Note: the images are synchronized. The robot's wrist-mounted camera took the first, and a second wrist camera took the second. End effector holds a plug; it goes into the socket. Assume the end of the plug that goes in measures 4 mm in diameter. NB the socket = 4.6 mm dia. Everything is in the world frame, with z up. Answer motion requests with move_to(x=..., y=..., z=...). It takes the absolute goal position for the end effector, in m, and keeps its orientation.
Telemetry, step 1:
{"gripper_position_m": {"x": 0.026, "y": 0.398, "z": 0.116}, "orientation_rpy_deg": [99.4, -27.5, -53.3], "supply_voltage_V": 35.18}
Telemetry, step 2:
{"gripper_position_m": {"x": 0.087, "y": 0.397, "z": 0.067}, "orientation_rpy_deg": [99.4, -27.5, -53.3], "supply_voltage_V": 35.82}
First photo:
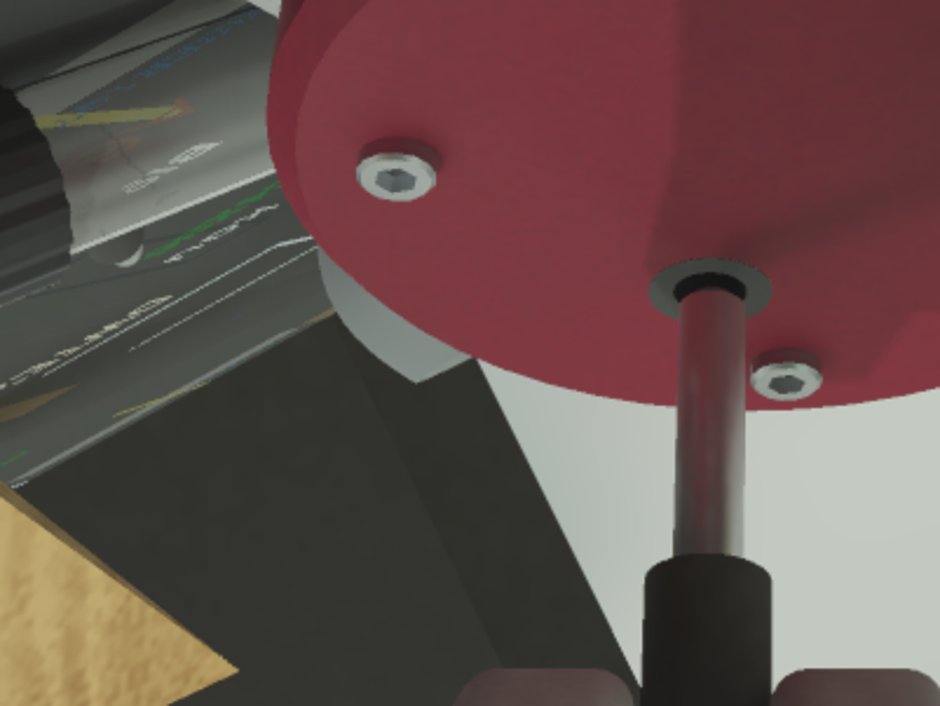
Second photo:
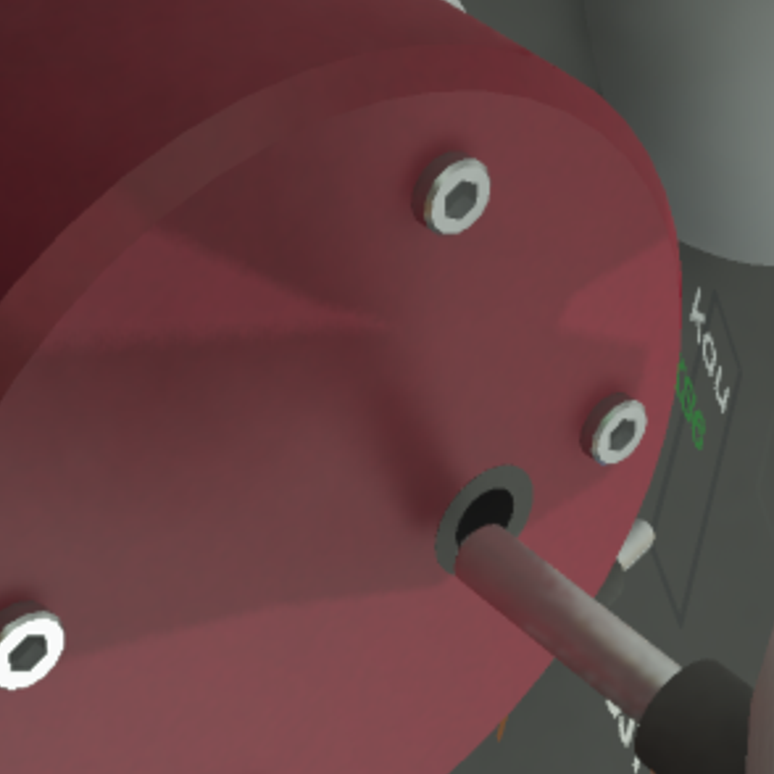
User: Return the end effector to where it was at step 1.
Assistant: move_to(x=0.026, y=0.398, z=0.116)
